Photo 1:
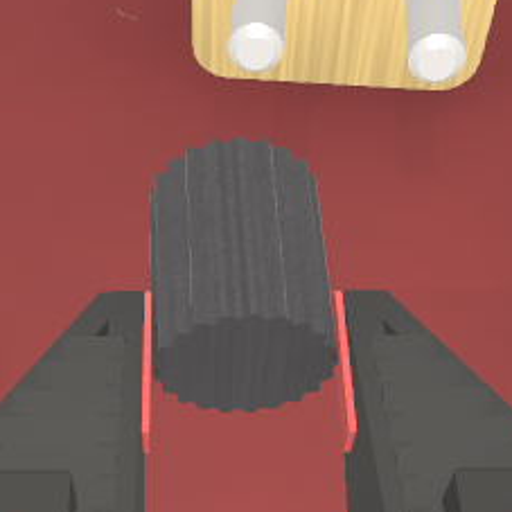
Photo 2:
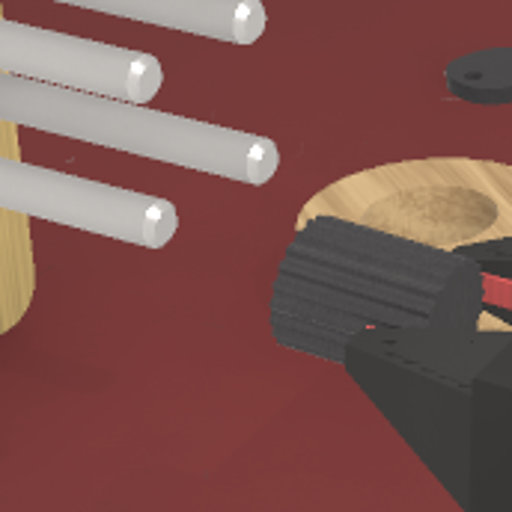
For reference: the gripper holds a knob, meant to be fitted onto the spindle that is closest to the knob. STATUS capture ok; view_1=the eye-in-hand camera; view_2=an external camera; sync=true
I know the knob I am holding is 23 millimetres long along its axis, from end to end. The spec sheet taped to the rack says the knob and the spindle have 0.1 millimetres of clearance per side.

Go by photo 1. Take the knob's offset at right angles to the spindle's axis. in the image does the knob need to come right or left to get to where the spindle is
right
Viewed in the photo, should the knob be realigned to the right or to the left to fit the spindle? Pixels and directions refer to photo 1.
Right
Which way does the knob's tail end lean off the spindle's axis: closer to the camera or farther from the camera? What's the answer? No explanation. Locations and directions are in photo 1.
farther
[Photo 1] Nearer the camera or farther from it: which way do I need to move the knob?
Nearer the camera.
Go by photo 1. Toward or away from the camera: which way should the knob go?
Toward the camera
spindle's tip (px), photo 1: [255, 53]
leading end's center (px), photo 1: [233, 197]
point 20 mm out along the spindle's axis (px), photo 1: [244, 155]
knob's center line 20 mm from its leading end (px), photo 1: [243, 344]
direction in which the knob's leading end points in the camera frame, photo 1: [-0.03, -0.86, 0.50]
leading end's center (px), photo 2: [304, 279]
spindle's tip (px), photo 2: [165, 225]
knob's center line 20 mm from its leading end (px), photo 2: [434, 319]
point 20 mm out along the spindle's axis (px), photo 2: [279, 256]
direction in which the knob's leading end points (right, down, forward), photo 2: [-0.94, -0.25, 0.23]
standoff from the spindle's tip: 24.7 mm
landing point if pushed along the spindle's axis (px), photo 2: [163, 242]
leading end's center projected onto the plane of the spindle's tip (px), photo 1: [247, 68]
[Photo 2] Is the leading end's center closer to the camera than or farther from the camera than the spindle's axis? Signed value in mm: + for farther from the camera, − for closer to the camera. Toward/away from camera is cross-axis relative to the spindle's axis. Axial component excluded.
+0.5
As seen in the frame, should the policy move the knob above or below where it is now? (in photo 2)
Above
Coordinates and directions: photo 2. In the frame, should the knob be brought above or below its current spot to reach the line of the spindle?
Above
